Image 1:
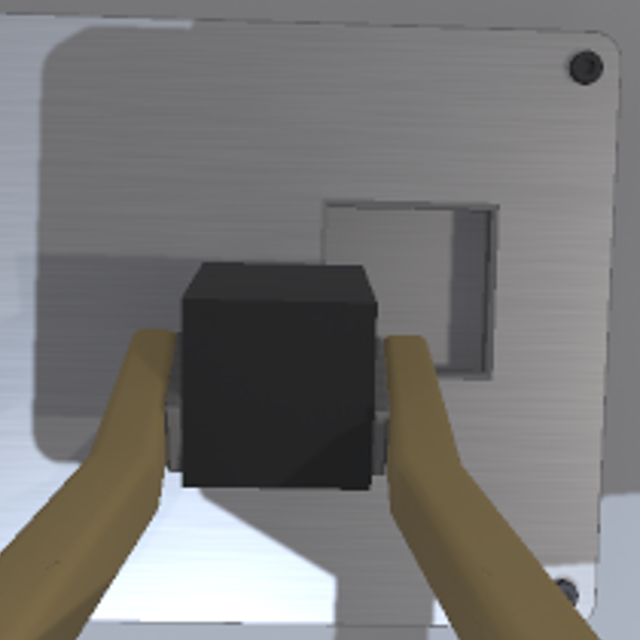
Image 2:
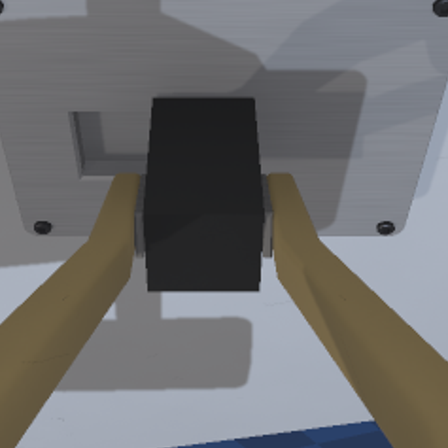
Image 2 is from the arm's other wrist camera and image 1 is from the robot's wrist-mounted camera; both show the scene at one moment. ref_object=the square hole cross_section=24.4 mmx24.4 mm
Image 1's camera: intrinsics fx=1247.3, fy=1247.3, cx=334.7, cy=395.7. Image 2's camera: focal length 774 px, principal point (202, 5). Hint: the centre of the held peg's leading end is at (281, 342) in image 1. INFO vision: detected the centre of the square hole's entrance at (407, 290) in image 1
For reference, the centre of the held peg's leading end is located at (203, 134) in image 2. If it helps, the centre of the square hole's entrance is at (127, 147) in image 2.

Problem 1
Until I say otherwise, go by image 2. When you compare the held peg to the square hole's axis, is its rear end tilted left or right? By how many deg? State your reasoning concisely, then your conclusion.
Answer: Leading end at (203, 134)
30 mm back along its center line: (203, 236)
If it were straight, that would be at (203, 248)
The difference has a component of 1.0 px left
At about 4.9 px/mm, that's 1.0 / 4.9 = 0.2 mm
Its rear end leans asin(0.2 / 30) = 0° that way
Answer: 0°
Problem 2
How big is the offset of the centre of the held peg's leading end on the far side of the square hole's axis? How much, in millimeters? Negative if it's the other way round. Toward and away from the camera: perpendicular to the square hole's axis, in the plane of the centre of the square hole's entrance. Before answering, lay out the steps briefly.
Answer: Leading end at (203, 134), square hole at (127, 147)
Gap along the axis ≈ 2.6 mm
Pushed straight in, it lands at (203, 126)
Its miss has a component of 24.6 px closer to the camera
Scale that way ≈ 2.7 px/mm
Offset = 24.6 / 2.7 = 9.1 mm
Answer: -9.1
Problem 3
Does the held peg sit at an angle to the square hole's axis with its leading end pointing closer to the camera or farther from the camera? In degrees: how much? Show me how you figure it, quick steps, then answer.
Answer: If it were straight, the held peg would be seen about 50° from end-on
It's seen about 43° from end-on
Its rear end leans 50 - 43 = 7° closer to the camera, so its leading end points farther from the camera
Answer: Farther, 7°
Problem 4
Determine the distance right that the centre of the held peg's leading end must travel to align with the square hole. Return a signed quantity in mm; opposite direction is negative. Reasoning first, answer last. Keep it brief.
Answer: Leading end at (203, 134), square hole at (127, 147)
Gap along the axis ≈ 2.6 mm
Pushed straight in, it lands at (203, 126)
Its miss has a component of 74.7 px right
Scale that way ≈ 4.16 px/mm
Offset = 74.7 / 4.16 = 18.0 mm
Answer: -18.0
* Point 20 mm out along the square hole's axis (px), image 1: (421, 294)
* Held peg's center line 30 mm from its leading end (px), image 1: (278, 388)
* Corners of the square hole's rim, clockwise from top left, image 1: (327, 205), (492, 209), (486, 374), (323, 370)
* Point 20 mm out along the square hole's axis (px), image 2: (120, 217)
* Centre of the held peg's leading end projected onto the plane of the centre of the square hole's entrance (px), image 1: (282, 341)
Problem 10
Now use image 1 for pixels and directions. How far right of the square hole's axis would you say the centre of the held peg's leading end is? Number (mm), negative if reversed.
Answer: -18.7
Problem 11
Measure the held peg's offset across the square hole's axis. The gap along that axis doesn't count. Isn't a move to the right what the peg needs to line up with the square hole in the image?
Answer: Yes
